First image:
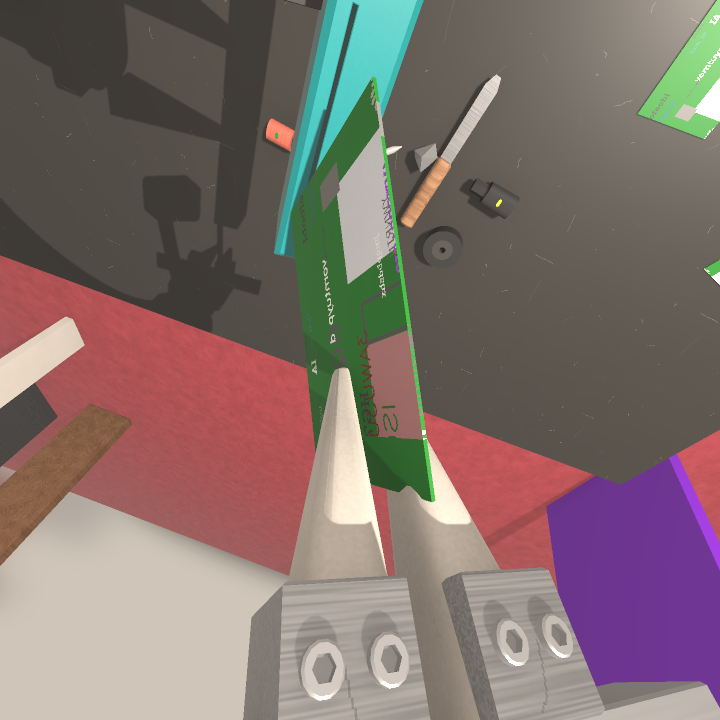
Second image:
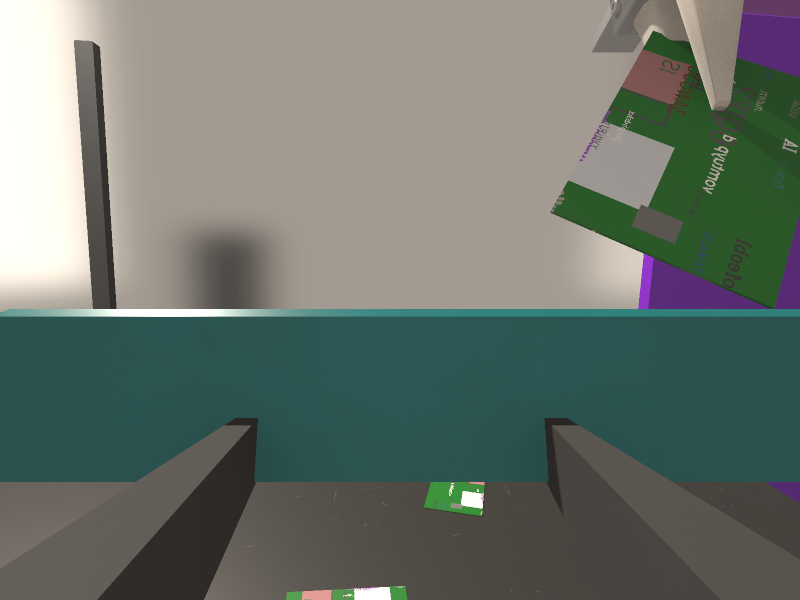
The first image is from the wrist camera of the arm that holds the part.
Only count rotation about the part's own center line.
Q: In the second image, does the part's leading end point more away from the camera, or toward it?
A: Toward
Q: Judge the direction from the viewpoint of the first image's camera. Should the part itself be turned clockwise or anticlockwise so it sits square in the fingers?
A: Anticlockwise
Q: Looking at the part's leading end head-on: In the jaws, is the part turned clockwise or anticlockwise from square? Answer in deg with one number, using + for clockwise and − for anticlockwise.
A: -9
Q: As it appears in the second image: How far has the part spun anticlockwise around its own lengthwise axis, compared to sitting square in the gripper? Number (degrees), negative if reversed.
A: +9
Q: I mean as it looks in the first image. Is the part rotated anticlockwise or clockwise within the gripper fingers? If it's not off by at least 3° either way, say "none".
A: Clockwise
